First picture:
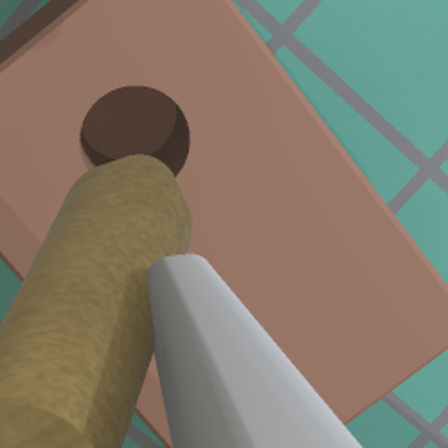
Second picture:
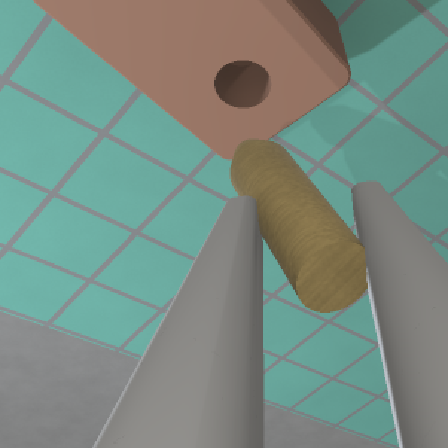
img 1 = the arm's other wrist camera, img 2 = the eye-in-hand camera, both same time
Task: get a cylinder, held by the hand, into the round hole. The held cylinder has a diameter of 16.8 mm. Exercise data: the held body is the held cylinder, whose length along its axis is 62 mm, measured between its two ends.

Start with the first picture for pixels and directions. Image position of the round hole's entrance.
(135, 140)
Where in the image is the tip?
(142, 186)
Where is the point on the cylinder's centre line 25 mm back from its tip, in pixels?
(102, 281)
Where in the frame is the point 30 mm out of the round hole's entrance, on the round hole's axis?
(147, 186)
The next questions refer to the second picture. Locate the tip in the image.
(250, 154)
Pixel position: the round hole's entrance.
(243, 84)
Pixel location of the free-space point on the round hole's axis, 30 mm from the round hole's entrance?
(246, 144)
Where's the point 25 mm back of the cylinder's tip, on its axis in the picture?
(278, 195)
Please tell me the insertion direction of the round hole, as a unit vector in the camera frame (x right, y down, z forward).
[-0.15, -0.67, 0.72]
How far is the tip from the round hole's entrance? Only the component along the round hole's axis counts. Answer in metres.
0.0336 m
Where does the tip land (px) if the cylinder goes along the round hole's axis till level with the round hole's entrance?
(246, 86)
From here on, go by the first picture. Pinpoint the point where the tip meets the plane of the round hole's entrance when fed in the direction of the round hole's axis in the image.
(129, 135)
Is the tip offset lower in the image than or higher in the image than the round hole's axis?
higher
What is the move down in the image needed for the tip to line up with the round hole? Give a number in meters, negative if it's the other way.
0.0008
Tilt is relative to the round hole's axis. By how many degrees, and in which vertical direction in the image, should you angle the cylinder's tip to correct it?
13.1° down
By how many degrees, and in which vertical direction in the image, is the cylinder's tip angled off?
13.1° up
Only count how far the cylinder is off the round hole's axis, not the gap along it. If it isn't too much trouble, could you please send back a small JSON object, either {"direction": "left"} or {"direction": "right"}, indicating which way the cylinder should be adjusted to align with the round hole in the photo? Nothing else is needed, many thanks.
{"direction": "right"}
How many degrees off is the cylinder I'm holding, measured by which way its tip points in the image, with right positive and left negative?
14.4°
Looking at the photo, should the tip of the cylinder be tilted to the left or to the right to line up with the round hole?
To the left.
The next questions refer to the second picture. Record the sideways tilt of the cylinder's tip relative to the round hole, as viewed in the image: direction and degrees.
Left, 14.2°
